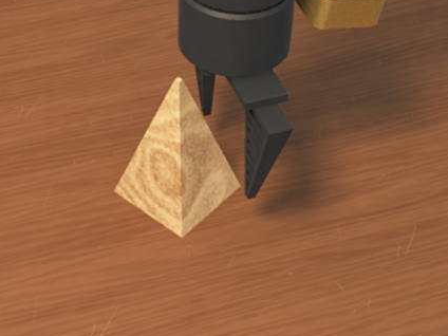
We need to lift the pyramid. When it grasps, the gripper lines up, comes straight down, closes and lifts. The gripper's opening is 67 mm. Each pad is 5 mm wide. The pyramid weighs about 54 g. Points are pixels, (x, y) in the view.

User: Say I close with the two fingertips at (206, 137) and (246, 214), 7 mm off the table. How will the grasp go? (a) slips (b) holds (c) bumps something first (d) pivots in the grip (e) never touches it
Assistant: a
